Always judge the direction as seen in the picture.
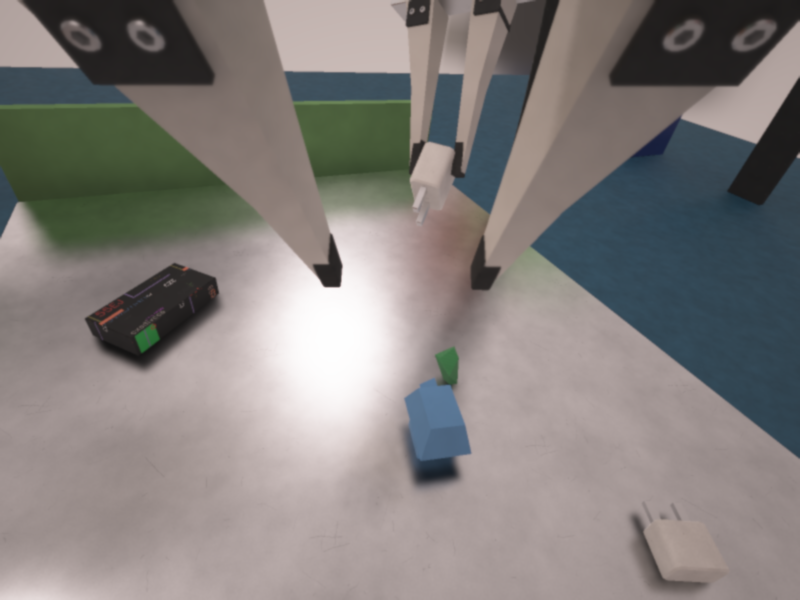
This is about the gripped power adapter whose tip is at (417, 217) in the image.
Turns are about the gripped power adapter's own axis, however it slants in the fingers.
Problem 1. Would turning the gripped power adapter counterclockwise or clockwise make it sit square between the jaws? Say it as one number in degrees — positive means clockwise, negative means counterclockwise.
-16
